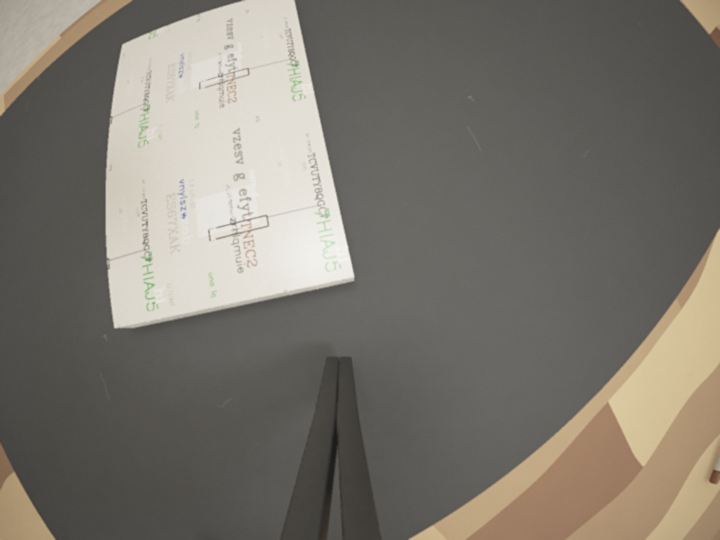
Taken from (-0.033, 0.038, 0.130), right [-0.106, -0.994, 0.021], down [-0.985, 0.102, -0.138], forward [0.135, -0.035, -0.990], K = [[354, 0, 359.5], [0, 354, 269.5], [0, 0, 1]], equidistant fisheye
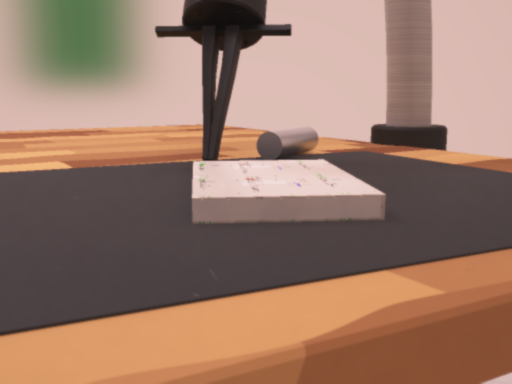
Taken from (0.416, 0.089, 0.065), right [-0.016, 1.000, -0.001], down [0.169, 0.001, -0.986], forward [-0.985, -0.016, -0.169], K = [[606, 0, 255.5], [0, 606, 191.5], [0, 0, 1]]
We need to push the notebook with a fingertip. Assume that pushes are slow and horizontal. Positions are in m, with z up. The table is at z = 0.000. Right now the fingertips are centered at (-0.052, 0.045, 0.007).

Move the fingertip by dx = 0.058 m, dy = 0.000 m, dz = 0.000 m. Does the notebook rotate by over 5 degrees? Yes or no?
Yes
